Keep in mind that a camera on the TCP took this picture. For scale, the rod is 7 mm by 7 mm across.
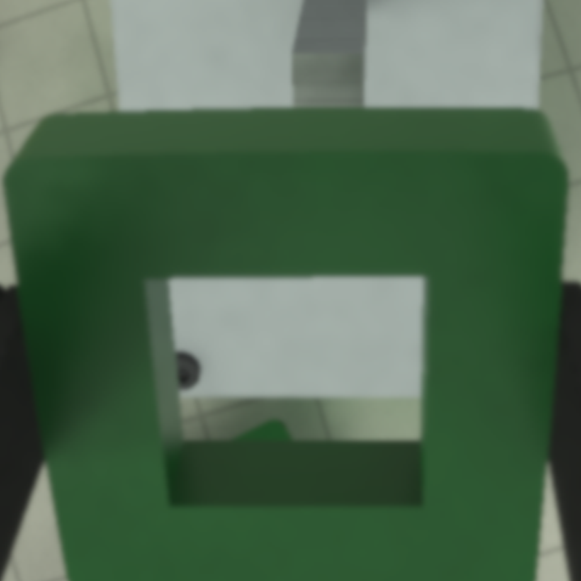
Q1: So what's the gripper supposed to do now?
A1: It's lined up and straight, so push it straight on.

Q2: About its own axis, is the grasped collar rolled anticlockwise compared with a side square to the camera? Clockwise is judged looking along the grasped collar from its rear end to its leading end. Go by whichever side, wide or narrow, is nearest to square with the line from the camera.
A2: yes

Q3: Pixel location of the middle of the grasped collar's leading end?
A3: (297, 336)

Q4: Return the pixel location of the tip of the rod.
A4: (328, 87)

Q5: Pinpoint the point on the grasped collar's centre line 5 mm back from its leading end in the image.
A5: (293, 374)

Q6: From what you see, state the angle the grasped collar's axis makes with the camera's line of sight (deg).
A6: 29°

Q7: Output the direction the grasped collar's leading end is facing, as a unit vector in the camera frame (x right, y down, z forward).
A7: [0.00, -0.54, 0.84]

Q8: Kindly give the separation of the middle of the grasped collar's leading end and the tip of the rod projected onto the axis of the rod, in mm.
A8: 45.2 mm

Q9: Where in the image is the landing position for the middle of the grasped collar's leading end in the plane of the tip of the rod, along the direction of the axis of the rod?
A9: (323, 108)
